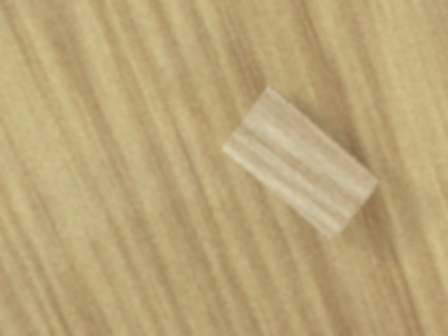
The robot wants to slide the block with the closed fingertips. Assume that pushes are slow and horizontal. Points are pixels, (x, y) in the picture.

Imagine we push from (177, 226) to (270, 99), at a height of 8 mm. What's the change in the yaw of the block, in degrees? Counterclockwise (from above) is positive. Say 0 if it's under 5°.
-47

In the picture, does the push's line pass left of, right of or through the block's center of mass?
Left of it

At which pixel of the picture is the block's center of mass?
(304, 164)
